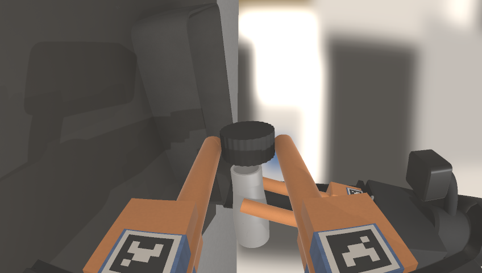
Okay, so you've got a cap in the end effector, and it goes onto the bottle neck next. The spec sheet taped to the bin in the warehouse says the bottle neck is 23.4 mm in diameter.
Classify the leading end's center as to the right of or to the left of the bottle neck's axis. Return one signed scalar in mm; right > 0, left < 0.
2.4
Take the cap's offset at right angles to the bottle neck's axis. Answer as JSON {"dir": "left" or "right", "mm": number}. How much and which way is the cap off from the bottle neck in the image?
{"dir": "right", "mm": 2.4}
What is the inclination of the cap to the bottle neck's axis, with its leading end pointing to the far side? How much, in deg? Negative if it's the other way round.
0
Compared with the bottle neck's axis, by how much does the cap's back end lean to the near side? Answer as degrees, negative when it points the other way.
0
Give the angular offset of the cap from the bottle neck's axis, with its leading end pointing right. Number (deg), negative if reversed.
-2
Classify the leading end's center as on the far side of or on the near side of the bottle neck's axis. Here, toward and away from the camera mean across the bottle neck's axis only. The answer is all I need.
Near side
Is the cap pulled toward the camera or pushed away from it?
pulled
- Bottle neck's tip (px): (246, 167)
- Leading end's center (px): (248, 153)
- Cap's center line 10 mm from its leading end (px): (247, 136)
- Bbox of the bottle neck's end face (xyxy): [231, 160, 261, 175]
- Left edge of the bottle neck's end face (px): (231, 168)
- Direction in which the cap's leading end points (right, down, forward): [0.07, 0.93, 0.36]
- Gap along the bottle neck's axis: 27.7 mm
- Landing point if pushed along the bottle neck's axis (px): (252, 194)
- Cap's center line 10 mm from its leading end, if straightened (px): (247, 136)
